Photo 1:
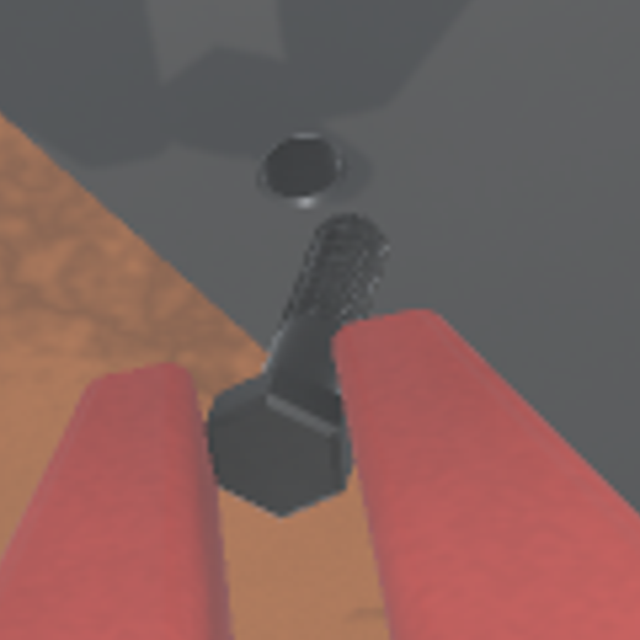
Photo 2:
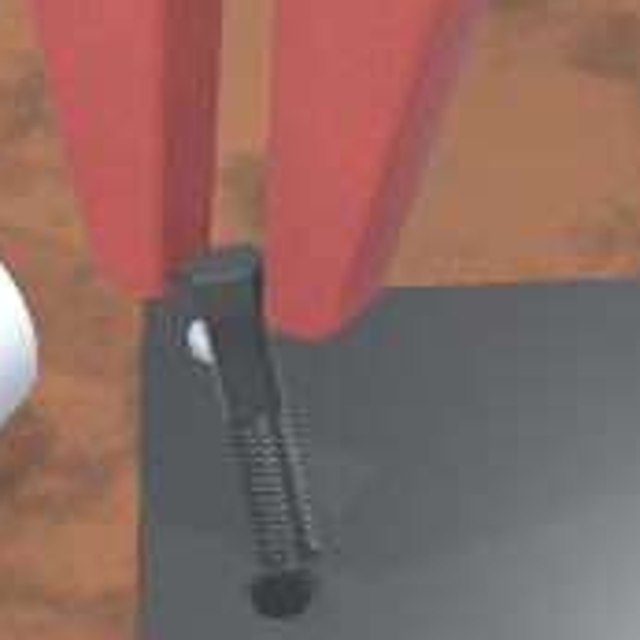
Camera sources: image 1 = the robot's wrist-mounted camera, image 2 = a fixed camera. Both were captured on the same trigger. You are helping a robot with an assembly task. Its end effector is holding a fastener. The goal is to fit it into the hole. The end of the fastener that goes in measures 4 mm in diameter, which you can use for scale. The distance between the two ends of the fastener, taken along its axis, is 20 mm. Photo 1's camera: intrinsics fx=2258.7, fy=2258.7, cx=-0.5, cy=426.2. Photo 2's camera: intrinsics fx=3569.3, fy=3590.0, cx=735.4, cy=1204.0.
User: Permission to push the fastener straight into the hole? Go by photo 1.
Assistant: Not yet. Swing the fastener's rear end 16 degrees right and 15 degrees away from the camera, pivoting on its tip. Shift the fastener 2 mm left and 1 mm towards the camera. Then push it straight in.

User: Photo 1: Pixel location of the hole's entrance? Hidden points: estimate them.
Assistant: x=301, y=172

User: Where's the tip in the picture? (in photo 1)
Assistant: x=350, y=244

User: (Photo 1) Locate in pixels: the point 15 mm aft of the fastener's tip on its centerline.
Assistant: x=293, y=405

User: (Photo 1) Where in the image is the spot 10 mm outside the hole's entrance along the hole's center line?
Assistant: x=325, y=302

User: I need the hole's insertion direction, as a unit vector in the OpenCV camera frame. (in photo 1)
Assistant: [-0.03, -0.73, 0.68]

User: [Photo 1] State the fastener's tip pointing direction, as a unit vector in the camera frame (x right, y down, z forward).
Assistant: [0.30, -0.57, 0.76]

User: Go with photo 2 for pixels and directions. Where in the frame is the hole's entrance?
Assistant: x=280, y=592

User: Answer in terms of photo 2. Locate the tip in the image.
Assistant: x=290, y=559

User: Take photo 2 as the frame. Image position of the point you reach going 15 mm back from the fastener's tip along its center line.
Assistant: x=237, y=332

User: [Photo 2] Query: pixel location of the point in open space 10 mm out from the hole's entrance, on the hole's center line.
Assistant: x=267, y=472

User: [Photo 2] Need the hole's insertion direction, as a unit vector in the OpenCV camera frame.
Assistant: [-0.02, 0.62, 0.79]

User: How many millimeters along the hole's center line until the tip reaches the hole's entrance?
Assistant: 5 mm

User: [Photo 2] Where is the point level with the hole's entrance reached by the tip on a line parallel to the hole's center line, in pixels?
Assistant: x=296, y=613

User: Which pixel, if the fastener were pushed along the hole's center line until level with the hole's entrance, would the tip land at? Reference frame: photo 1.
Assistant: x=339, y=185

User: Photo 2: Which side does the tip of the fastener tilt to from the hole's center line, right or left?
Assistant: Right

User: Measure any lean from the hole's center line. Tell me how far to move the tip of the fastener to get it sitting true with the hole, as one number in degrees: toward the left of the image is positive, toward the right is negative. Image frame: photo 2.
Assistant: 7°
